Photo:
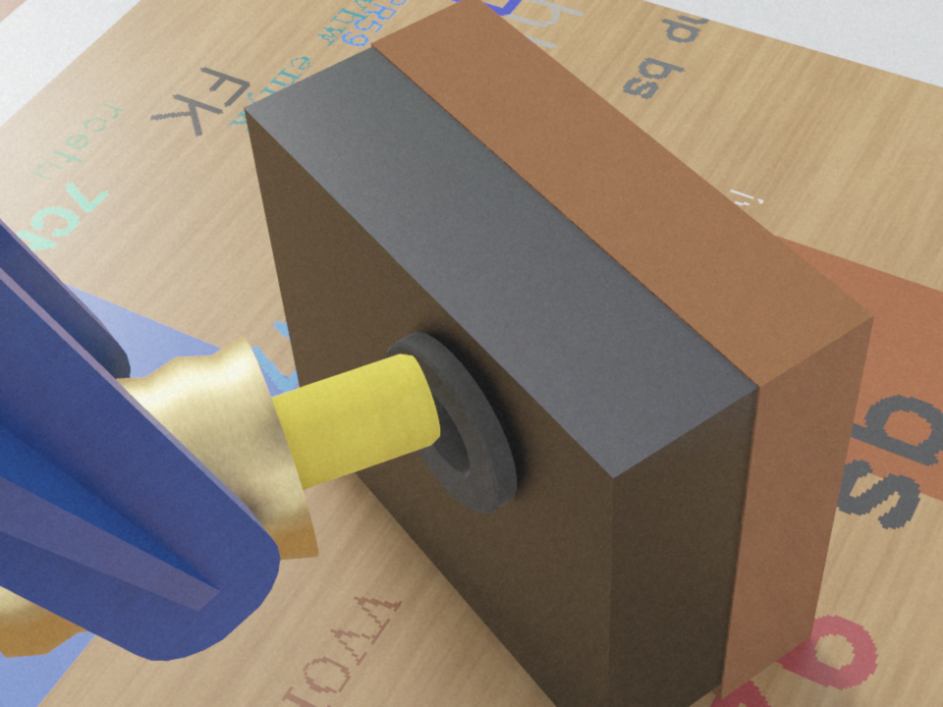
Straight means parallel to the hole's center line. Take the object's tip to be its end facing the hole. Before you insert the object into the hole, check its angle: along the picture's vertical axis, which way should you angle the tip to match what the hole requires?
Up
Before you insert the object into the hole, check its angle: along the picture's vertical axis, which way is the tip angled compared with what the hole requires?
Down
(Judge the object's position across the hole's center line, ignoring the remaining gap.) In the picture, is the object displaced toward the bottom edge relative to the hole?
No
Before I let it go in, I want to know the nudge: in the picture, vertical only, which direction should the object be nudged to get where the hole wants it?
Down
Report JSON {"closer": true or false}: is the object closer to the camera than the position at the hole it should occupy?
{"closer": true}
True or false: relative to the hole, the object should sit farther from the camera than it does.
True
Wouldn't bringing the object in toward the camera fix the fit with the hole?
No
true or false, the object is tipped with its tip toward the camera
true
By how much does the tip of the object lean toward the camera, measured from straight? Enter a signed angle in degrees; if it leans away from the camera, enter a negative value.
9°
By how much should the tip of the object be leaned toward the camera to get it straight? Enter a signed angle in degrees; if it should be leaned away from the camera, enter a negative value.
-9°
